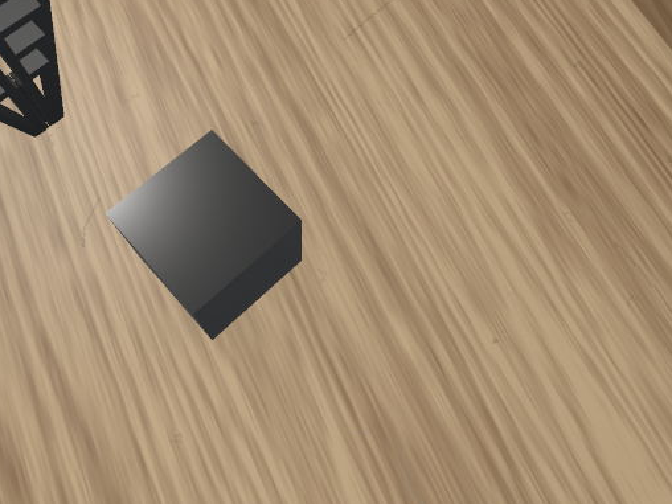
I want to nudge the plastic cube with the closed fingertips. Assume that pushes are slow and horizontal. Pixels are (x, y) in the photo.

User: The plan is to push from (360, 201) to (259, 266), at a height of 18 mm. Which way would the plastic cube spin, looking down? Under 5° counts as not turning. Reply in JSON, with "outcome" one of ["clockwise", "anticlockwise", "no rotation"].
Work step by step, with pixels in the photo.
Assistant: In the photo, it goes mostly left.
The center of mass is at (212, 238).
The push's line passes below the center of mass.
Pushing left, below the center of mass, turns it clockwise.
Answer: {"outcome": "clockwise"}
